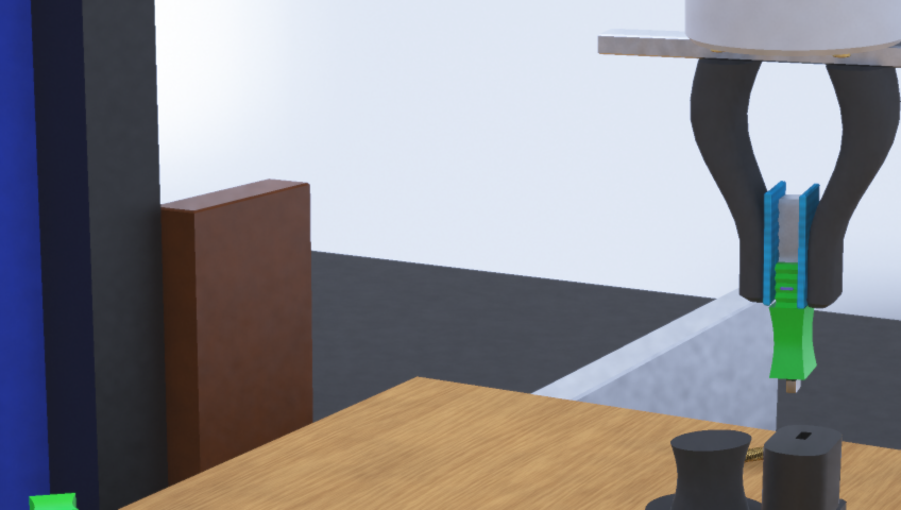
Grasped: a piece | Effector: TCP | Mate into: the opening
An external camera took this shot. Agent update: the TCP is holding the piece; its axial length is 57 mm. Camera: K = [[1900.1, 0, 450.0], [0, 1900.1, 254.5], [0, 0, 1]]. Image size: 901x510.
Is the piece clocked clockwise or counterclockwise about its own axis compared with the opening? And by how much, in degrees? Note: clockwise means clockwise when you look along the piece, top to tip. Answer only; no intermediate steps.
Counterclockwise, 3°
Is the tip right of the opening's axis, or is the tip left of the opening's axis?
Left
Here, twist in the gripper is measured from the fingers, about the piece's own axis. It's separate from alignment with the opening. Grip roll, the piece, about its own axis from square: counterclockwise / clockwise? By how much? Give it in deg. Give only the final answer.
Counterclockwise, 3°
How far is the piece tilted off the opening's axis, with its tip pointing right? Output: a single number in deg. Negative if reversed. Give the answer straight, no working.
2
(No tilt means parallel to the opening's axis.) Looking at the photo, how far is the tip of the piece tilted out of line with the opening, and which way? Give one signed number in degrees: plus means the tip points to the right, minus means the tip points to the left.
2°
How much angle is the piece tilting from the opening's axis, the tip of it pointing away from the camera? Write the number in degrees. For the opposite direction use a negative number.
-1
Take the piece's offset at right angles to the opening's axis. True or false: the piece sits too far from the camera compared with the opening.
True
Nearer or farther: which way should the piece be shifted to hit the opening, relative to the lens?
Nearer
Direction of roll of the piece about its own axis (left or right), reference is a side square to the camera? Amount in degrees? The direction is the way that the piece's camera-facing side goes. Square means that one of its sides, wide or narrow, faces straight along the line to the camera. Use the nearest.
Left, 11°
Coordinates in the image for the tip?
(793, 390)
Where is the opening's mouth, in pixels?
(803, 435)
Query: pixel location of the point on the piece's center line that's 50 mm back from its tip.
(792, 222)
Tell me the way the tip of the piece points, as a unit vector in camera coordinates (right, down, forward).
[0.03, 0.98, 0.17]
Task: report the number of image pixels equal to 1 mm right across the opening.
3.5
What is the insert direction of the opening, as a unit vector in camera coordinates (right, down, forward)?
[0.00, 0.98, 0.20]
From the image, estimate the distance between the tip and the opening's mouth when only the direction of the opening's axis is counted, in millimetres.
11.3 mm
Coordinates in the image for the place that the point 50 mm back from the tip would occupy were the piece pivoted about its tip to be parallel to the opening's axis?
(800, 222)
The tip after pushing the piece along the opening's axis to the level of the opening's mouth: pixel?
(791, 427)
